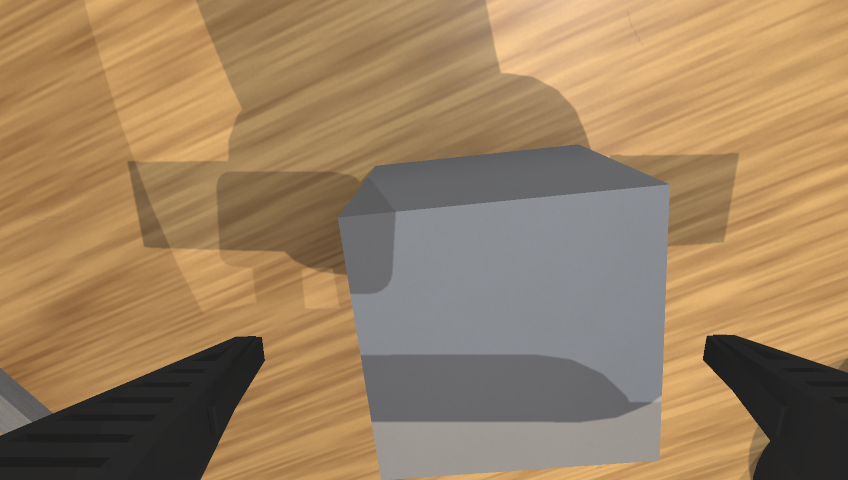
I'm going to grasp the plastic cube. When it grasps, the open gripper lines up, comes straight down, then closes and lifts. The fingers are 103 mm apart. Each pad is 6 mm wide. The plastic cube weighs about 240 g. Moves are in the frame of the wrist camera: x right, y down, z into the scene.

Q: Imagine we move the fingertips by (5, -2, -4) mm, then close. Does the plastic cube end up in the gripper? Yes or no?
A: Yes

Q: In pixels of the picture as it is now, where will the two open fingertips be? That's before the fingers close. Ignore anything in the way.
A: (280, 345) and (735, 343)
